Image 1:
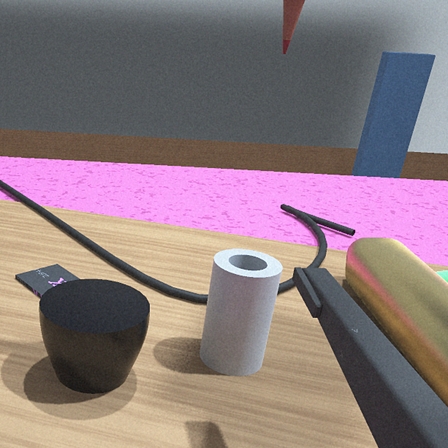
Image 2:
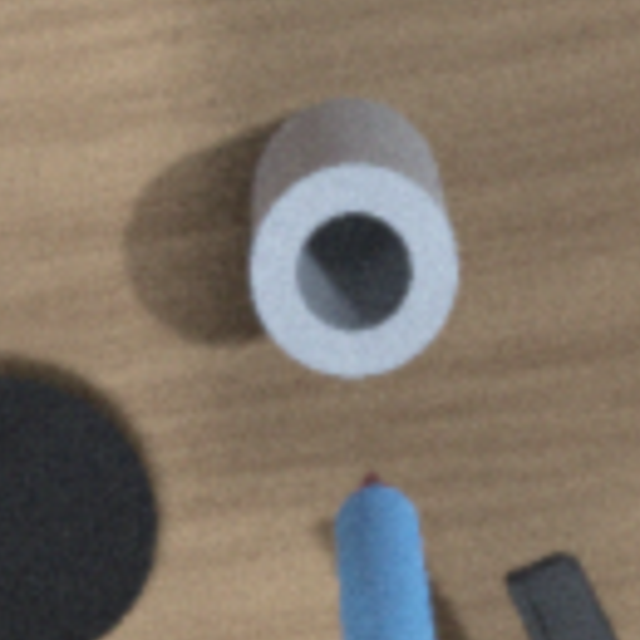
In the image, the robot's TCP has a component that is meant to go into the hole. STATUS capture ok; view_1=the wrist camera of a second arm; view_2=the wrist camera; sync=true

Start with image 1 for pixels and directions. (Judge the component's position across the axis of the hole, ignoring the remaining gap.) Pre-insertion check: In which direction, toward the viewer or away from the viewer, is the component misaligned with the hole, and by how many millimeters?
Toward the viewer, 2.3 mm

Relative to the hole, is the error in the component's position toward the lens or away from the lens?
Toward the lens
